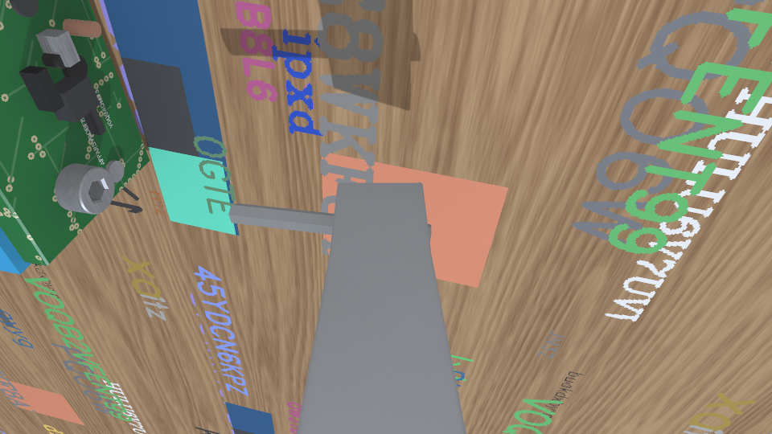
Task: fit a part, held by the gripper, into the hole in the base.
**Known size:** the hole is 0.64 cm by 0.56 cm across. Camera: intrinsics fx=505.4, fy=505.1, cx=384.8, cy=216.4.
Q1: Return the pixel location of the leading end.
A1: (233, 212)

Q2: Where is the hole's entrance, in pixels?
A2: (98, 190)

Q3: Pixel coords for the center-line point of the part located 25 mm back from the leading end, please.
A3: (321, 222)

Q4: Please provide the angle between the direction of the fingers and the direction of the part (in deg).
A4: 76

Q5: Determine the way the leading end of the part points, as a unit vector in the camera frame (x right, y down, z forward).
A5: [-0.97, -0.11, 0.21]

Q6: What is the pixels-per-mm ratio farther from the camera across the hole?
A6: 2.6

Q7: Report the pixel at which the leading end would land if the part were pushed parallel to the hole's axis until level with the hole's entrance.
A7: (98, 191)

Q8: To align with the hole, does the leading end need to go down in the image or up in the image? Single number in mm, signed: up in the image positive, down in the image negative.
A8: +0.1

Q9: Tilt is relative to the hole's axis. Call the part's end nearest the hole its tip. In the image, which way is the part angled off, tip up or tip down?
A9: Tip down

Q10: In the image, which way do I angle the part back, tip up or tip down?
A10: Tip up

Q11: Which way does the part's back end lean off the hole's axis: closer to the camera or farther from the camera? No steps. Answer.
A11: closer

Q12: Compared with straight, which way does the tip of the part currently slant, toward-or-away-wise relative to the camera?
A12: Away from the camera

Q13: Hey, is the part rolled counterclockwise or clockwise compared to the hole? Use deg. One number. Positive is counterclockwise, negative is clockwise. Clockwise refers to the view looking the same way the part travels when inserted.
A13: 0
